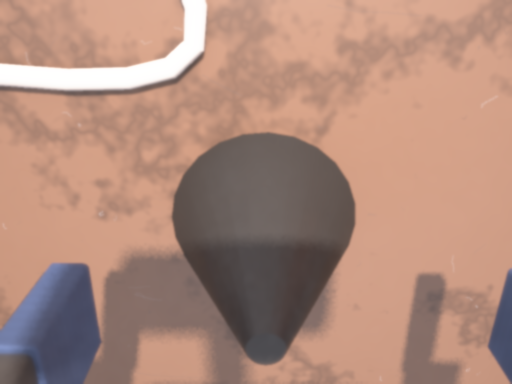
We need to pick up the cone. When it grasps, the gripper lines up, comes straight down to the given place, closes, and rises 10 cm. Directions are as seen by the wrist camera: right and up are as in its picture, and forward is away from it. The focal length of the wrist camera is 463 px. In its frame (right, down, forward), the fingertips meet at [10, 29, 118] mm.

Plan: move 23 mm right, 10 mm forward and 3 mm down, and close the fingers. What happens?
It's held firmly, and lifts cleanly.
